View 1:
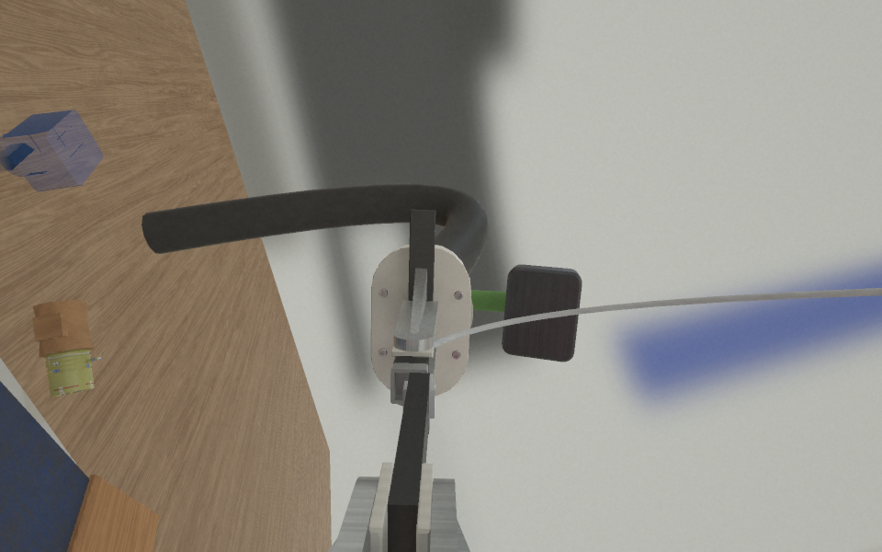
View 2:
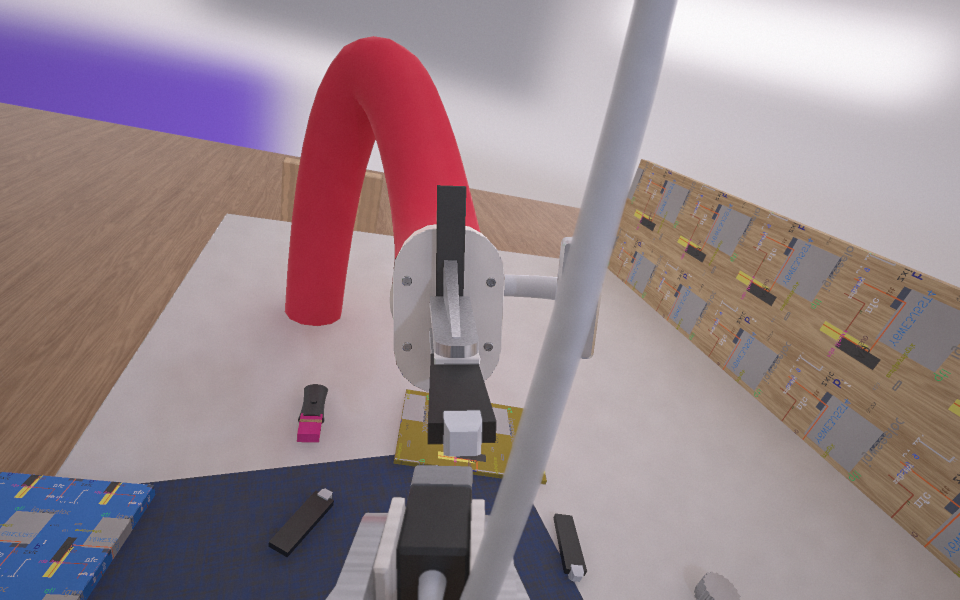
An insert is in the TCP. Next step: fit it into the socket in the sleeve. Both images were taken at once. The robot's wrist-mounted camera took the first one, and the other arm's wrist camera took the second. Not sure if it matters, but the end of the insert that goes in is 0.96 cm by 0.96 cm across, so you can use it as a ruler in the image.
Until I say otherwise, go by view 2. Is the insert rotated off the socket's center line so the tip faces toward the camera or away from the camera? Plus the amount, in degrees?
1° toward
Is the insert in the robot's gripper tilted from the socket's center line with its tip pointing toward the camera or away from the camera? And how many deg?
1° toward
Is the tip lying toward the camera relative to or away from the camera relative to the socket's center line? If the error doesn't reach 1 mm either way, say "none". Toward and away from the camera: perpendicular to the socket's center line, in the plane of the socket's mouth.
Toward
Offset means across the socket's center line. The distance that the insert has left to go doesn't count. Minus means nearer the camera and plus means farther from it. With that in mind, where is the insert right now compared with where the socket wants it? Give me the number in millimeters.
-4.7 mm
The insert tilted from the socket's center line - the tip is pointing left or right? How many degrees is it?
6° right
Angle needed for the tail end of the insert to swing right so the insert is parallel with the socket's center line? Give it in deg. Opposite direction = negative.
6
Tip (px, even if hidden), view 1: [420, 390]
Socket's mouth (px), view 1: [408, 387]
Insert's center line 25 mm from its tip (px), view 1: [414, 438]
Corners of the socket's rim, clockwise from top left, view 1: [394, 372], [423, 373], [423, 401], [394, 400]
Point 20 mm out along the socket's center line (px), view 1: [404, 413]
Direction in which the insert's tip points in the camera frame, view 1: [0.00, -0.25, 0.97]
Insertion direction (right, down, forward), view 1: [-0.01, -0.15, 0.99]
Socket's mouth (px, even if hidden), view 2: [443, 490]
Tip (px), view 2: [463, 444]
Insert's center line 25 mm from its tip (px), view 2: [457, 398]
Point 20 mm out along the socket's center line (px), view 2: [449, 441]
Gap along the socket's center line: 1.19 cm
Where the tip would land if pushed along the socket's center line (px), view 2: [461, 473]
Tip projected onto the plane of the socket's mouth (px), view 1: [421, 376]
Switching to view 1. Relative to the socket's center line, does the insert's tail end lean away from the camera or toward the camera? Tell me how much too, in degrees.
6° away
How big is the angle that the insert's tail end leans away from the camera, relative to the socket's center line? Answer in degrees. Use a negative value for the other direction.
6
